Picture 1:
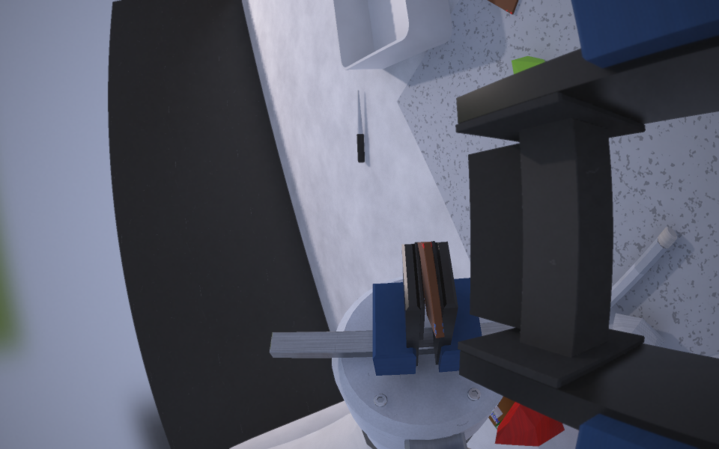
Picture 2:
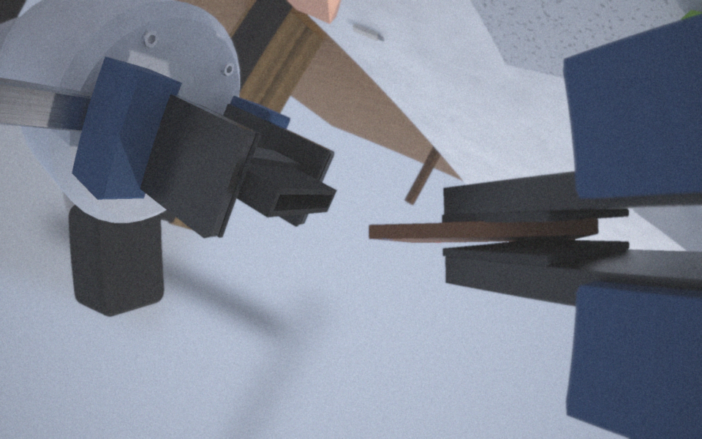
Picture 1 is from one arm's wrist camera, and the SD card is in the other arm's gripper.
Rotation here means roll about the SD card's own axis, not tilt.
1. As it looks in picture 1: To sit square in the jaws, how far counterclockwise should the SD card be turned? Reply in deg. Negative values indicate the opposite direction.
-5
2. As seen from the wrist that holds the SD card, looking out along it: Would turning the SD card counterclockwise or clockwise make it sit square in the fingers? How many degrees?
5° counterclockwise
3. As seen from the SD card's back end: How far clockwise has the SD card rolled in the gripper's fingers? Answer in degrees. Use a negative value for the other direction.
5
